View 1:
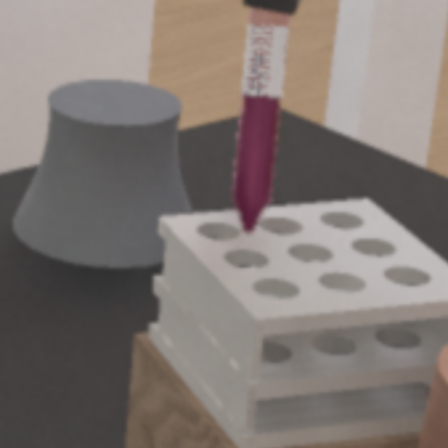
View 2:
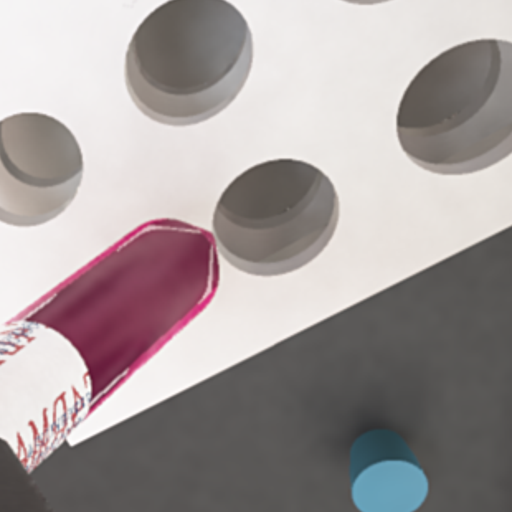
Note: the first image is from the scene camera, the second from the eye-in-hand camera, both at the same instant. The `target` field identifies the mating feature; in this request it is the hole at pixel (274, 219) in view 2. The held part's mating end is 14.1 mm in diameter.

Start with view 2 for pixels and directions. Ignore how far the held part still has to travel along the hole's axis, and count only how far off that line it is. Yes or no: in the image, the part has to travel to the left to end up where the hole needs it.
No

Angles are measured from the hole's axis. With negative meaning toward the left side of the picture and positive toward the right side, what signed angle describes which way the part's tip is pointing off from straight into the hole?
+21°
